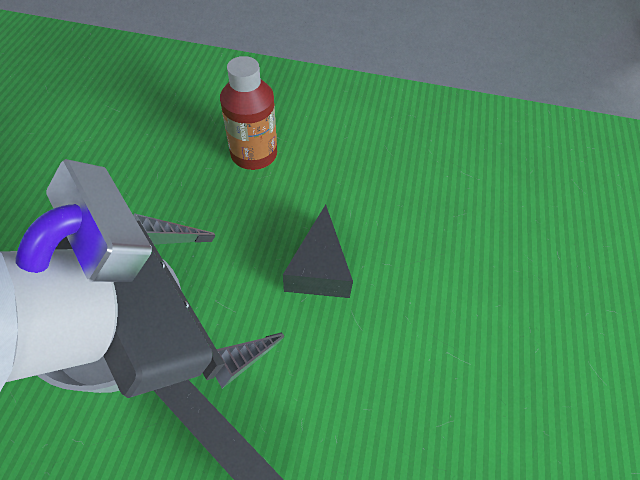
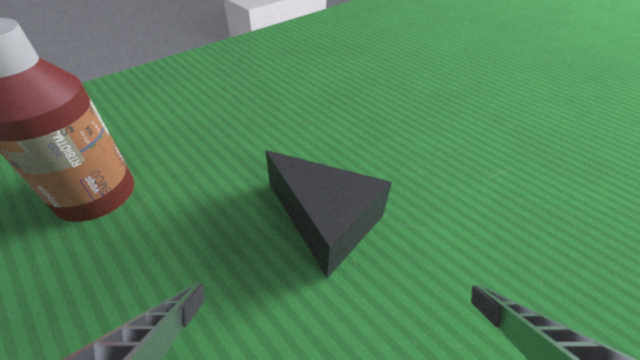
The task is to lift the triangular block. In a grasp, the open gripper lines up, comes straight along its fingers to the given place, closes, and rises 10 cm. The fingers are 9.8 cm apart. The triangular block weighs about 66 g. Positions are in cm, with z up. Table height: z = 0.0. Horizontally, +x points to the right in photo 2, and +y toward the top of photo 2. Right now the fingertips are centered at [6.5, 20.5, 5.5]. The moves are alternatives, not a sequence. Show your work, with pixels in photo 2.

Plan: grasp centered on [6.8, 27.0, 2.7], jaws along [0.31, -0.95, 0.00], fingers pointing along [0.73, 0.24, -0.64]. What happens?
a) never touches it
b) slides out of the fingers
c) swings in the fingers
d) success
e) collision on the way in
Open fingertips: [311, 151] and [371, 283]
Their height above the table: 2.7 cm
Way in: clear.
The fingers overlap it by 1.4 cm from their tips.
They meet a corner or a slope.
That's too steep for friction to hold.
Answer: b

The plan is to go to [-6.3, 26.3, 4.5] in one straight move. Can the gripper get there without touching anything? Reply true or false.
Path of the gripper's tip: [338, 293] to [81, 189]
Height above the table: 5.5 cm to 4.5 cm
Nothing is in the way.
Answer: true

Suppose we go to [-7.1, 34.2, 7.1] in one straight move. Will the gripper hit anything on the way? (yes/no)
Path of the gripper's tip: [338, 293] to [112, 66]
Height above the table: 5.5 cm to 7.1 cm
After 12.1 cm, a finger hits the bottle at [68, 118].
Answer: yes

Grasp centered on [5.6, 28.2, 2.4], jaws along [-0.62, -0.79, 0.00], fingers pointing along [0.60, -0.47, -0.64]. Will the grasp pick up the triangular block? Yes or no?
Open fingertips: [256, 247] and [360, 151]
Their height above the table: 2.4 cm
Way in: clear.
The fingers overlap it by 1.7 cm from their tips.
Width at the pads: 3.4 cm
Once gripped, the pads press on it about 20° from head-on.
Weight: about 66 g
Center of mass: [326, 206]
The pads can hold that.
Answer: Yes

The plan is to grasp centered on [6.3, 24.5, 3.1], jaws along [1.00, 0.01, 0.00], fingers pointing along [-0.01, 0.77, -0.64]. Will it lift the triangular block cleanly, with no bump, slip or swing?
Open fingertips: [231, 238] and [424, 239]
Their height above the table: 3.1 cm
Way in: clear.
The fingers overlap it by 0.5 cm from their tips.
They meet a corner or a slope.
That's too steep for friction to hold.
Answer: No.
